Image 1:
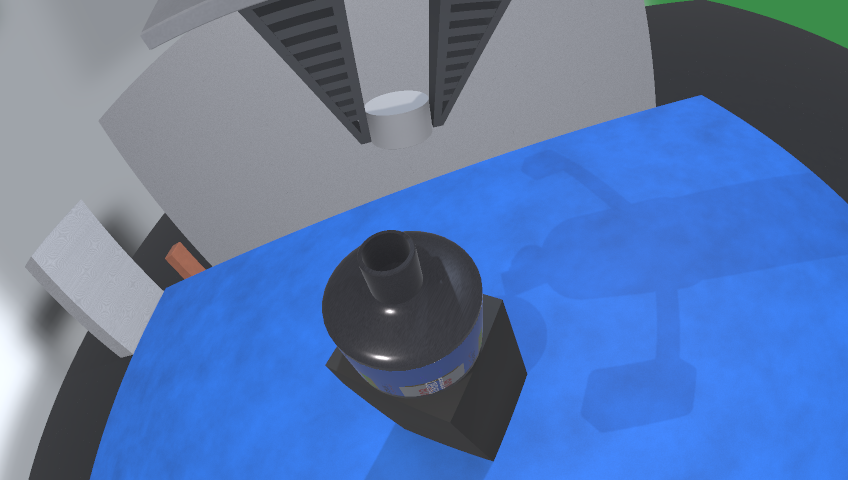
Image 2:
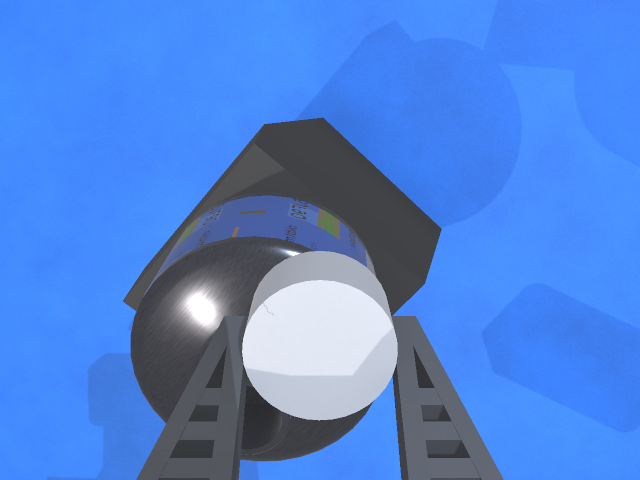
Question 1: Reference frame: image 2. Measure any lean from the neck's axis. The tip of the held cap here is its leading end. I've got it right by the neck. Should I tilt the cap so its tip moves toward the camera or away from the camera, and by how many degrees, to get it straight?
Tip toward the camera, 4°

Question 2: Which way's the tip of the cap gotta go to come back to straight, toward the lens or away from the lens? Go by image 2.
Toward

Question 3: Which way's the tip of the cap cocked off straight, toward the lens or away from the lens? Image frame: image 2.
Away

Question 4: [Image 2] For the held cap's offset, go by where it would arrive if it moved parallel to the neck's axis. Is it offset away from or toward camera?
Toward

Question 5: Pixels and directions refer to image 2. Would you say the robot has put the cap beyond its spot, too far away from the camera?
No

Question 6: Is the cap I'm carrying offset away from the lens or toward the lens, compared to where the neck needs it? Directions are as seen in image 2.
It's offset toward the lens.

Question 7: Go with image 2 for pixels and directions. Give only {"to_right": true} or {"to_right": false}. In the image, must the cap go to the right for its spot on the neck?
{"to_right": false}

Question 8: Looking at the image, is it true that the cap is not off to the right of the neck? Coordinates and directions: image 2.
No

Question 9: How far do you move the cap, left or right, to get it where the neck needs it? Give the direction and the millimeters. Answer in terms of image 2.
12 mm left
